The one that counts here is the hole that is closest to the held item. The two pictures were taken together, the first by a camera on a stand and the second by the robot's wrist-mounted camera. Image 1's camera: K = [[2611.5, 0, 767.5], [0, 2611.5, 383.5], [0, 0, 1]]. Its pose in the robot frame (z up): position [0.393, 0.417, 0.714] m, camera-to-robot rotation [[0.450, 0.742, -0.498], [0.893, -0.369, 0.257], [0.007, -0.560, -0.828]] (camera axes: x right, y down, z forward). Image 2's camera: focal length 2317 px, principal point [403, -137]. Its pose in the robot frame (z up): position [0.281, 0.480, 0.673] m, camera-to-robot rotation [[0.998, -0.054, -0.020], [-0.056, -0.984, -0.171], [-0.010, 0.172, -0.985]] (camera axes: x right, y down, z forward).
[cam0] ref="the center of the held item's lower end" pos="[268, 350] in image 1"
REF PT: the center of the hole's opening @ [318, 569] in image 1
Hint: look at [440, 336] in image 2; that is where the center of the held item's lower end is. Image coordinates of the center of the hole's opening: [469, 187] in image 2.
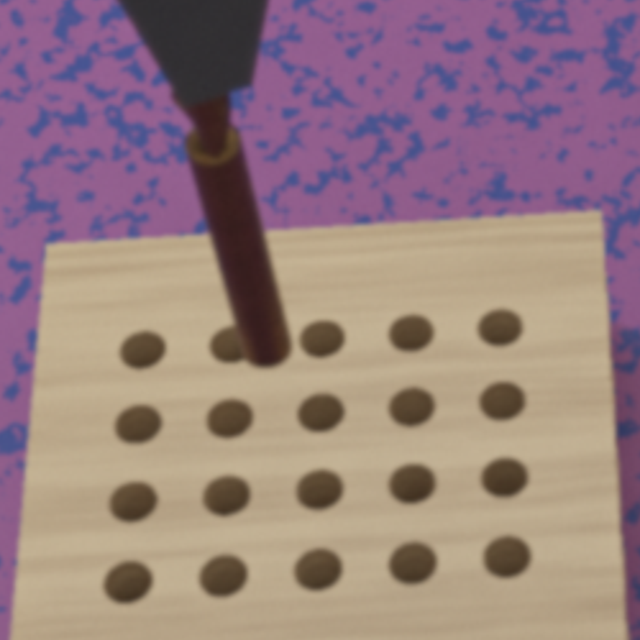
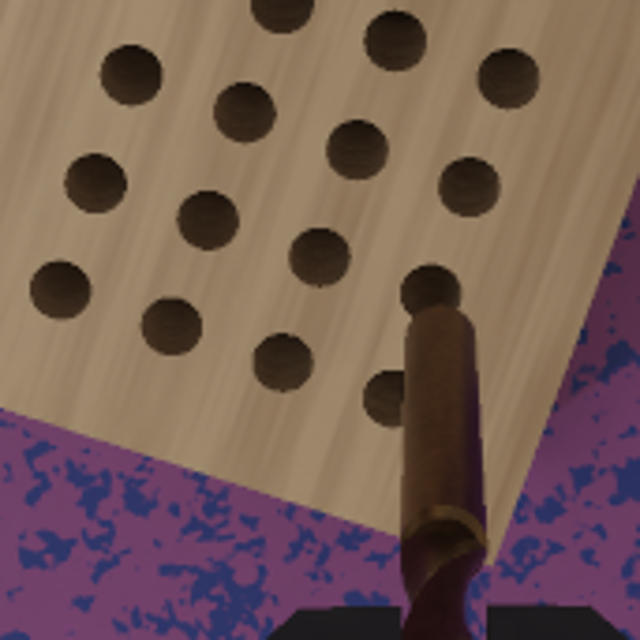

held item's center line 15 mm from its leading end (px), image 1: [234, 225]
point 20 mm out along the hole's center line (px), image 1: [282, 436]
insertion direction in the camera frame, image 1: [-0.01, 0.56, 0.83]
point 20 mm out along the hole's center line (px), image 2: [475, 297]
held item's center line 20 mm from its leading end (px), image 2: [443, 504]
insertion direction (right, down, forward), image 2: [0.01, -0.17, 0.99]
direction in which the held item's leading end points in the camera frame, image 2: [0.01, -0.17, 0.99]
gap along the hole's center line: 28.1 mm
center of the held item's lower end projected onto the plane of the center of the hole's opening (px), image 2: [438, 175]
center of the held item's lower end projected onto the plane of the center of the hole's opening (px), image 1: [320, 546]
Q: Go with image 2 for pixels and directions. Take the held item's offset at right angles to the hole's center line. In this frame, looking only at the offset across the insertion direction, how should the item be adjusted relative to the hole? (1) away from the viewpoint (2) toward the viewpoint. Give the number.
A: 1
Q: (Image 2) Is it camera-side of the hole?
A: Yes.
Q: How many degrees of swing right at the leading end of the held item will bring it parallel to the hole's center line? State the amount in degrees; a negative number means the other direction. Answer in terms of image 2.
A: 0
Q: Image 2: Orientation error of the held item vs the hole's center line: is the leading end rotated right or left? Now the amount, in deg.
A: 0°
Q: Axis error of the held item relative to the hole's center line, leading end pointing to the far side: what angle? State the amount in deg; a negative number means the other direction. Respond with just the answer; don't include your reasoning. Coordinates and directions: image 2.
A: 0
